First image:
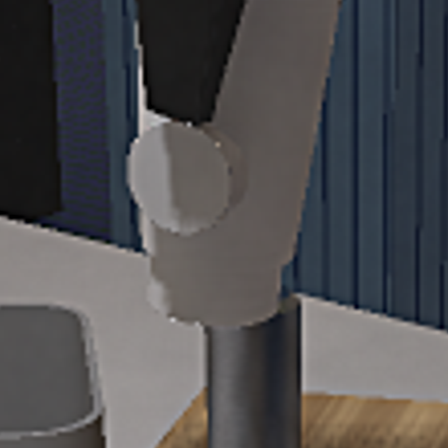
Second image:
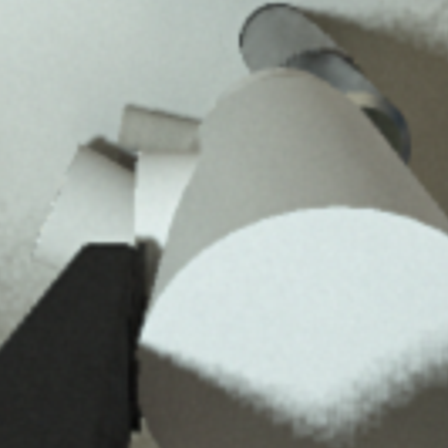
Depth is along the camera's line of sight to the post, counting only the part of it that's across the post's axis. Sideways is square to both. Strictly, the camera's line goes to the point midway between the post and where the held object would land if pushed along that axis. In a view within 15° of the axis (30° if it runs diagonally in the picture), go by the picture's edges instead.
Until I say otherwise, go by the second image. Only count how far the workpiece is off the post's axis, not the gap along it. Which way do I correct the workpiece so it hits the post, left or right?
right
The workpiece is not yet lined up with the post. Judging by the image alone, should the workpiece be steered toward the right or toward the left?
Toward the right
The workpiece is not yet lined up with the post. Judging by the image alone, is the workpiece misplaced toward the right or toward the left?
Toward the left
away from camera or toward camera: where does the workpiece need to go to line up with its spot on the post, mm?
away from camera, 9.4 mm
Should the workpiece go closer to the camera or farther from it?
Farther
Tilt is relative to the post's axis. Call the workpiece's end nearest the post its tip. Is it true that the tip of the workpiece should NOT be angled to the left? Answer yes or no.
no
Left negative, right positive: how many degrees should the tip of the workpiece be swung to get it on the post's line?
-4.7°
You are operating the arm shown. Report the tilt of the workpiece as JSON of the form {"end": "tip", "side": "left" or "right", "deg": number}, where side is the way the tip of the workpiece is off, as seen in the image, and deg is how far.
{"end": "tip", "side": "right", "deg": 4.7}
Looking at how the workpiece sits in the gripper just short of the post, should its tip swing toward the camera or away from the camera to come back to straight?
Its tip should swing 5.3° away from the camera.
